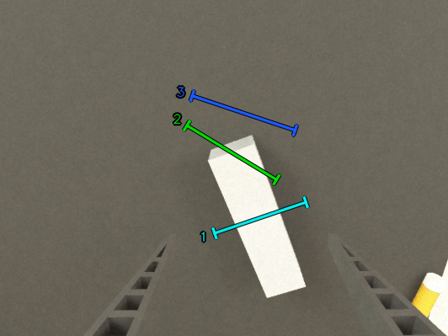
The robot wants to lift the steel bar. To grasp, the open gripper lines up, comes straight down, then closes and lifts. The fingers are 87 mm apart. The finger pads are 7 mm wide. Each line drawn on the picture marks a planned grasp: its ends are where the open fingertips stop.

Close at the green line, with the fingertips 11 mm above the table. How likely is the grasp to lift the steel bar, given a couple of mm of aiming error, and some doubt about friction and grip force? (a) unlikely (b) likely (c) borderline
a
